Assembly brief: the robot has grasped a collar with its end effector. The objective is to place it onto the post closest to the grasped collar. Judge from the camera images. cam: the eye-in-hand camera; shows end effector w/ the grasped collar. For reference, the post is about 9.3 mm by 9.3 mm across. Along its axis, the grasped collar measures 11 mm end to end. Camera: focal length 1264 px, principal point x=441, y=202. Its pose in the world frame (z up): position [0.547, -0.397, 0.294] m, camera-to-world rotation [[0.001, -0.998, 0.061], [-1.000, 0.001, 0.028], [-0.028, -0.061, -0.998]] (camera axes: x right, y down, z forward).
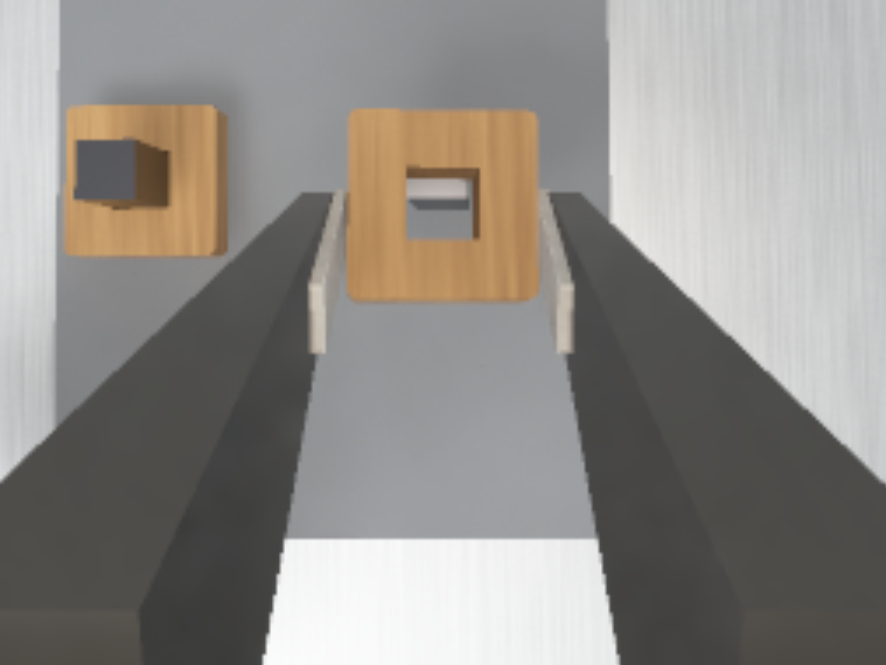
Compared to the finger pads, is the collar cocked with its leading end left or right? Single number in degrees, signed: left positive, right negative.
3
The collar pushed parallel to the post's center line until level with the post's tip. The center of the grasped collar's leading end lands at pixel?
x=440, y=217
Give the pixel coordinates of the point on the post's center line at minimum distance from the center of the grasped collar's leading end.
x=434, y=160
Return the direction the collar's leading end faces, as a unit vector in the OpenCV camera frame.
[-0.06, 0.13, 0.99]
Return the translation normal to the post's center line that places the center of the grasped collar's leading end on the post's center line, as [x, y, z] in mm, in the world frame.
[7.6, 0.6, 0.0]
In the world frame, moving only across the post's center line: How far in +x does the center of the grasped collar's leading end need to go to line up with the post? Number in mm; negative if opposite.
7.6
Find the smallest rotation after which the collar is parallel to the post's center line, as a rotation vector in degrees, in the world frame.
[-5, -4, 0]
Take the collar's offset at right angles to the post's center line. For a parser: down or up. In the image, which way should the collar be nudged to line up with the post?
up
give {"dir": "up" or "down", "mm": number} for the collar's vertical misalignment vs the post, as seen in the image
{"dir": "down", "mm": 7.6}
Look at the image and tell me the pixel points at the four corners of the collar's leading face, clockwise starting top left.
x=349, y=124, x=526, y=126, x=528, y=303, x=348, y=302
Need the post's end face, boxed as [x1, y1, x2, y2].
[406, 136, 468, 197]
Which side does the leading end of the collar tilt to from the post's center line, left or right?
left
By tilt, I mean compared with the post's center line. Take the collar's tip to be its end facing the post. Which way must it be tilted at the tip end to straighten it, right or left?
right
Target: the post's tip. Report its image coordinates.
x=437, y=167
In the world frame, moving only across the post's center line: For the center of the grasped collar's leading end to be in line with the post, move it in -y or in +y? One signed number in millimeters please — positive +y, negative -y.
0.6
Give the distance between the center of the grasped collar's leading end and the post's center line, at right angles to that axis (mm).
7.6
